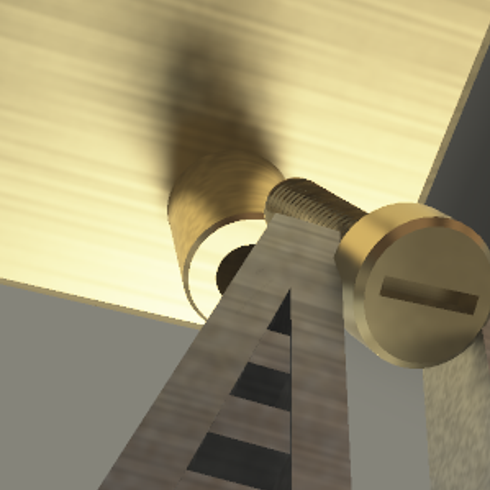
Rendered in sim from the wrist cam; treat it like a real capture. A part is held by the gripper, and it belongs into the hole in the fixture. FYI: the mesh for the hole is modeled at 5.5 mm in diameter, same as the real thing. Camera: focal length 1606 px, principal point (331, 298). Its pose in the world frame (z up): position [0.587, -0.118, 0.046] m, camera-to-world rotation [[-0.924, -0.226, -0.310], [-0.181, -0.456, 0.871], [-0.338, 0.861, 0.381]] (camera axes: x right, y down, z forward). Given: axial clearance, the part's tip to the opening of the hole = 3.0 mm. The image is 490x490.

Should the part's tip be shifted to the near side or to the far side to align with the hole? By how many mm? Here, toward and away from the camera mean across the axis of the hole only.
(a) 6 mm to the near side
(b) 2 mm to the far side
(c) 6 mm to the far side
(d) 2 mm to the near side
c
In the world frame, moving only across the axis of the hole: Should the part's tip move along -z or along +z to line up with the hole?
+z
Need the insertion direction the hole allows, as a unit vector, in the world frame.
[0.00, 1.00, 0.00]
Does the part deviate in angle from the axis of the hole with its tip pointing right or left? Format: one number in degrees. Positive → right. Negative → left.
-13
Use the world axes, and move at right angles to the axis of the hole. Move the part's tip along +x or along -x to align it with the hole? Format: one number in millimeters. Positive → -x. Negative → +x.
0
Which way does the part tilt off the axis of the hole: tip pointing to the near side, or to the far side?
Far side
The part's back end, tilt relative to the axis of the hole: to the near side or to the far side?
Near side
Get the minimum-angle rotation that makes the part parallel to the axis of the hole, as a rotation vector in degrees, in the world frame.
[-14, 0, 6]
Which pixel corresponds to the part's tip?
(293, 208)
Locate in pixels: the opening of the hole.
(251, 276)
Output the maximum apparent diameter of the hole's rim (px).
71 px
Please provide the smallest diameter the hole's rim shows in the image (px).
62 px
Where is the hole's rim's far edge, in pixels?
(261, 305)
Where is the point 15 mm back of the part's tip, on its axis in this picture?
(370, 257)
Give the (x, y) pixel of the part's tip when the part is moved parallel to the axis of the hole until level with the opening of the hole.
(287, 192)
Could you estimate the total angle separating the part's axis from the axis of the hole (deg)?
15°
